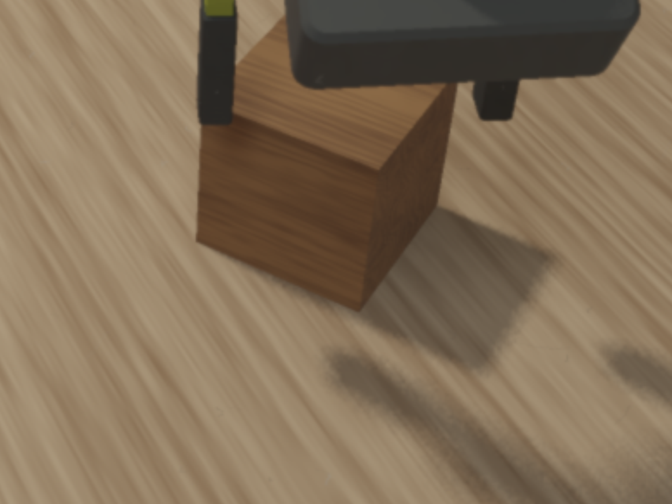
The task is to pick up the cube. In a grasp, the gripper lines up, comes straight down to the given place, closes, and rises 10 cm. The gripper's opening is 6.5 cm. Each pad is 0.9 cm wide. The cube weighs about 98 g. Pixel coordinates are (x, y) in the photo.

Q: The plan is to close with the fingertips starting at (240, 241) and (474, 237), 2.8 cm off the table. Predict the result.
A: It slips out as the fingers close.
